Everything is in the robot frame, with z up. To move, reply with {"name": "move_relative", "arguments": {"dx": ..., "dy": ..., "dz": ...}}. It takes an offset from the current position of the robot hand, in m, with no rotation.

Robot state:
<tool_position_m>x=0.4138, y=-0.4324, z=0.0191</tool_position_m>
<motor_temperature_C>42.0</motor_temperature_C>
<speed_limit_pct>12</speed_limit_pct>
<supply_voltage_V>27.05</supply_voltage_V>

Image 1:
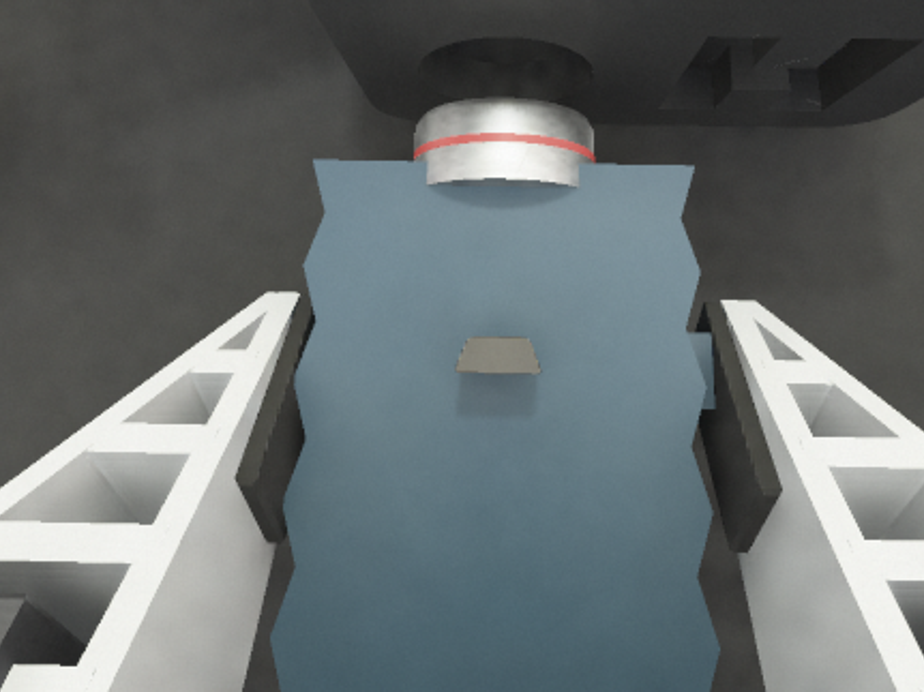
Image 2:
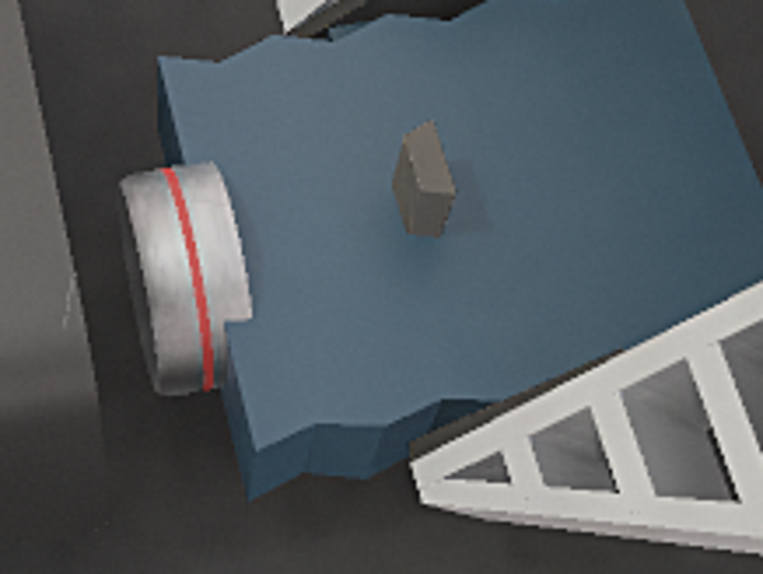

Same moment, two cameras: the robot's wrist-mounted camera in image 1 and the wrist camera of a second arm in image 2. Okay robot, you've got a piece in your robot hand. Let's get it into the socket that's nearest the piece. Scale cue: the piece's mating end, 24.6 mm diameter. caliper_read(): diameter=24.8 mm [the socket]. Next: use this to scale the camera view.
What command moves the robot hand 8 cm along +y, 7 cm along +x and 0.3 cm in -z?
{"name": "move_relative", "arguments": {"dx": 0.0700, "dy": 0.0800, "dz": -0.0030}}
